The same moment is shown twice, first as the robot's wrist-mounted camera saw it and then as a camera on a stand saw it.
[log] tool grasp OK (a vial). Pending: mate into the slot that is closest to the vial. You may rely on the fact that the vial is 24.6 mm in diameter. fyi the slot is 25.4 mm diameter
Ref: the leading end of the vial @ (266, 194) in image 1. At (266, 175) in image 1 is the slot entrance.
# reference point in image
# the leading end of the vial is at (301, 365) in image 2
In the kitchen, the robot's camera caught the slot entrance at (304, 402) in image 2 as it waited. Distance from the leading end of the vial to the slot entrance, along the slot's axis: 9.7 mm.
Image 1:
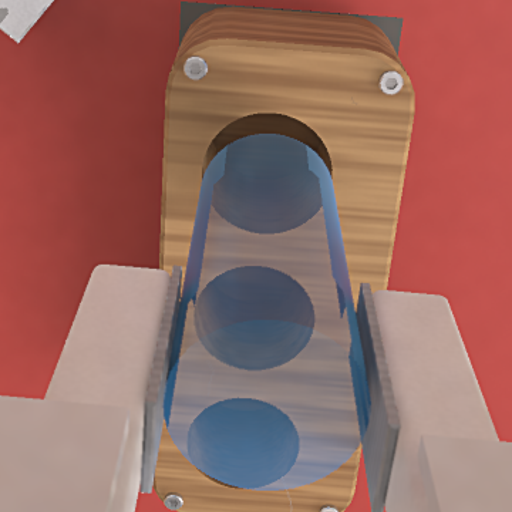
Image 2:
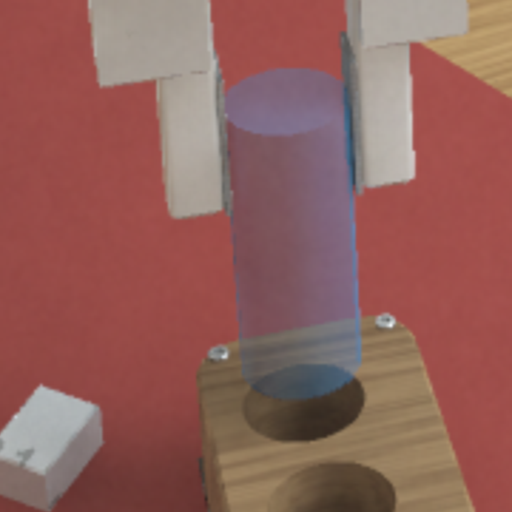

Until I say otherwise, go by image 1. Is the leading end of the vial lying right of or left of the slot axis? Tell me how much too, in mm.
0 mm

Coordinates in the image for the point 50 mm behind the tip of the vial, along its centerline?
(266, 341)

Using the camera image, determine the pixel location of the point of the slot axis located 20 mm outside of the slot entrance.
(266, 217)

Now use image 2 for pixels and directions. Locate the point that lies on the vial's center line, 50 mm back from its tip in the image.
(289, 163)

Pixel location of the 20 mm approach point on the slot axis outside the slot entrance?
(299, 324)

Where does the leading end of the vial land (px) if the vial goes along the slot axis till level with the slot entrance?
(304, 402)

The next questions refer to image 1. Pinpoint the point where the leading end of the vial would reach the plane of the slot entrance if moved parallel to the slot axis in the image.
(267, 175)
